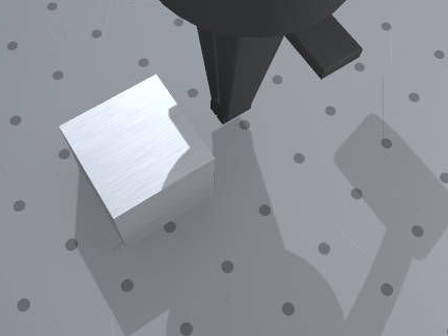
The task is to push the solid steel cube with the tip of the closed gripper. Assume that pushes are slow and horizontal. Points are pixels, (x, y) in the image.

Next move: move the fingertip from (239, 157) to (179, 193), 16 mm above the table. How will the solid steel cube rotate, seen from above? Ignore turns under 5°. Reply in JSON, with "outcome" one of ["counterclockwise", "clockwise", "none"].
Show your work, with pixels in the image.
In the image, it goes mostly left.
The center of mass is at (140, 163). Projected to the push's height, it's at (142, 170).
The push's line passes below the center of mass.
Pushing left, below the center of mass, turns it clockwise.
Answer: {"outcome": "clockwise"}
